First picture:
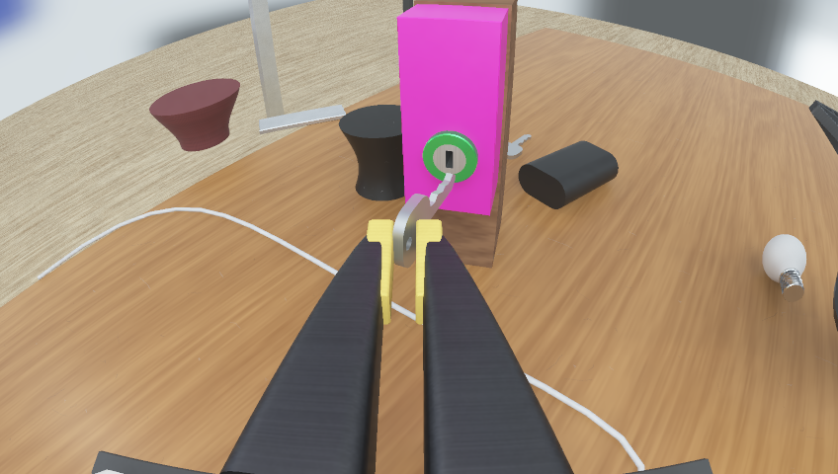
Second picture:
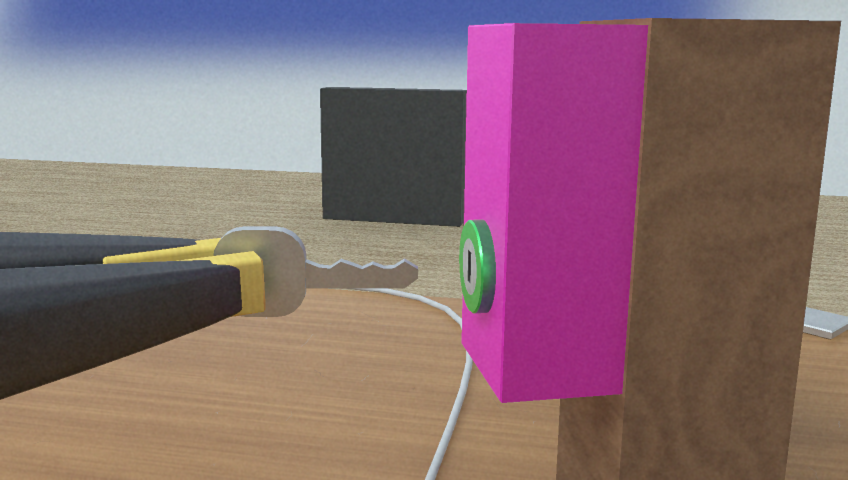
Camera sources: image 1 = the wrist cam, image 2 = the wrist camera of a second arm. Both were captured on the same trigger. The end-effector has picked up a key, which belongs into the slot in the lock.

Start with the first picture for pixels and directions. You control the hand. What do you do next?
Tilt the key's back end 9 deg right and 3 deg toward the camera, pivoting on its tip. Move the key 3 mm left and 1 mm away from the camera. Then slide it straight in.
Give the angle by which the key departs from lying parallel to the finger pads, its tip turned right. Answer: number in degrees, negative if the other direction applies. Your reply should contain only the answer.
24
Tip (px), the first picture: (452, 176)
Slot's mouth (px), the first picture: (449, 159)
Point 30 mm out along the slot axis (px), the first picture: (431, 202)
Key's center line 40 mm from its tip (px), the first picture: (404, 241)
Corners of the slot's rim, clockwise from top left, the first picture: (445, 150), (453, 151), (452, 168), (445, 167)
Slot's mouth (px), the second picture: (469, 266)
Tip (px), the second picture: (418, 272)
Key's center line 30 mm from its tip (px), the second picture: (280, 272)
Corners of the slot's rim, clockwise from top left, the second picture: (468, 249), (471, 252), (470, 284), (467, 280)
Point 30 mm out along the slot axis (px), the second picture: (337, 272)
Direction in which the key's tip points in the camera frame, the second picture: [1.00, 0.00, 0.03]
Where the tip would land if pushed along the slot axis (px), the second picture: (473, 269)
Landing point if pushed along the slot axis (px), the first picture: (458, 160)
